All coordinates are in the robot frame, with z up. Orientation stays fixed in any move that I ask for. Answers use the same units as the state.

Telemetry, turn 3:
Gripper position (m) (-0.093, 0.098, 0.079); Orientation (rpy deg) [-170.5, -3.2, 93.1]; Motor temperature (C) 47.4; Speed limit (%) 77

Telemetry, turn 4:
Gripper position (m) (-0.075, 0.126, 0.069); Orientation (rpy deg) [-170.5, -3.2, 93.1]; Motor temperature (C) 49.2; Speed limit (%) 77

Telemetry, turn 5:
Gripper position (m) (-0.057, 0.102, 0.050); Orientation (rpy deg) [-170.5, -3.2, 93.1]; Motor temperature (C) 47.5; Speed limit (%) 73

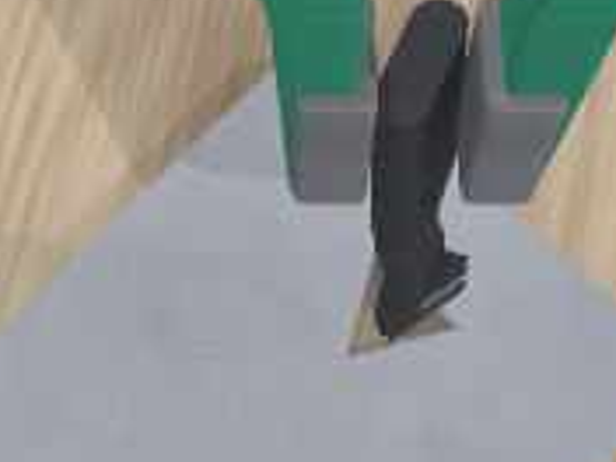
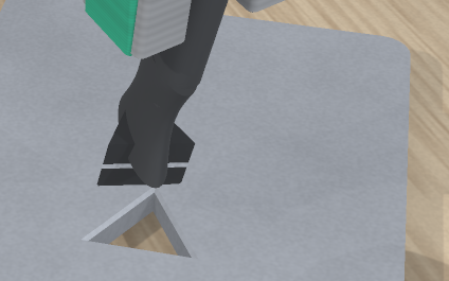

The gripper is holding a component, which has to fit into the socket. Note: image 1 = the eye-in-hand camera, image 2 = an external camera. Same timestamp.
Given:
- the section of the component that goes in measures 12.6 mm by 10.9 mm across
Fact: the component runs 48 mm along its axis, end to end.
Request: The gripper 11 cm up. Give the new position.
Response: (-0.057, 0.102, 0.160)
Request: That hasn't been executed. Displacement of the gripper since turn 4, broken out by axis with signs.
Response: (0.018, -0.024, -0.019)
